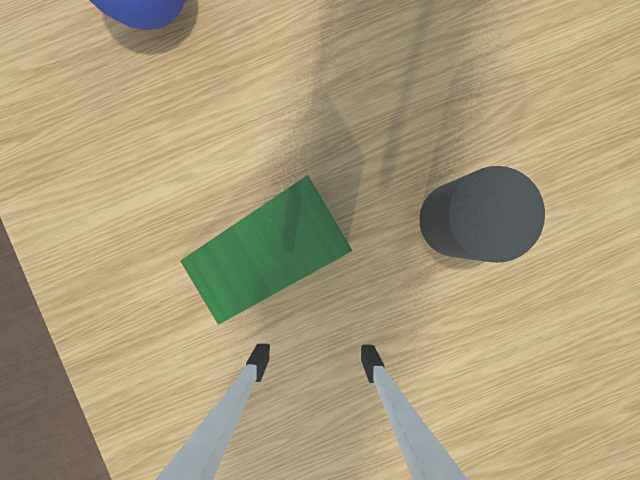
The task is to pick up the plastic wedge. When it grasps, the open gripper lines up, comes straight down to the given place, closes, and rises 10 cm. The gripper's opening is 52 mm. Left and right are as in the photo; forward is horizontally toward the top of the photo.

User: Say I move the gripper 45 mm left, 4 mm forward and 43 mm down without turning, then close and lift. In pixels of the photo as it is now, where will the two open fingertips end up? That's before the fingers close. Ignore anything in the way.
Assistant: (219, 321) and (290, 322)

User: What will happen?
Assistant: The fingers miss it, and close on air.

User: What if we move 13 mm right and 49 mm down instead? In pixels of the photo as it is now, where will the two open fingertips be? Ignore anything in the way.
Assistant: (298, 324) and (367, 325)

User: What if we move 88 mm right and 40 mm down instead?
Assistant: (401, 328) and (473, 329)

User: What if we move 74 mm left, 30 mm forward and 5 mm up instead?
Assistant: (132, 301) and (227, 302)
